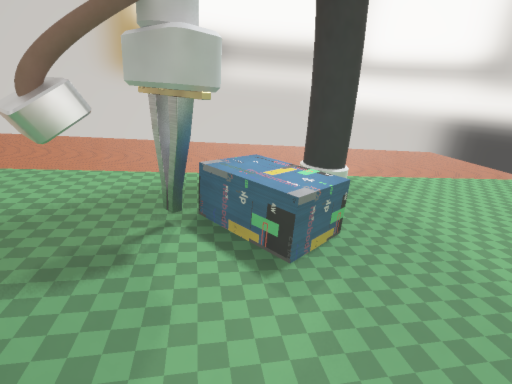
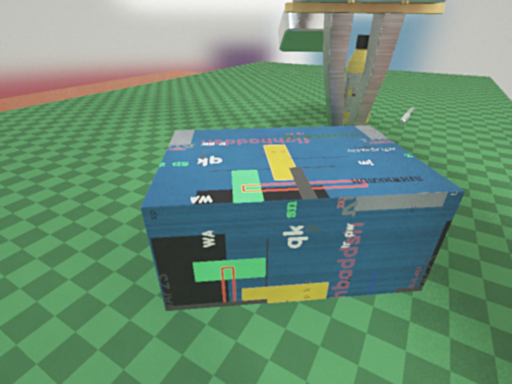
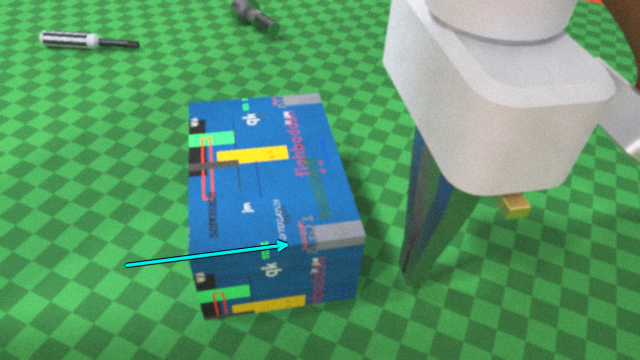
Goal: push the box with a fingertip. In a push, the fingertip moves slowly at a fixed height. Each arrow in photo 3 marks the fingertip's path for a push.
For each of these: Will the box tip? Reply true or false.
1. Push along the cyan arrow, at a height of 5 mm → false
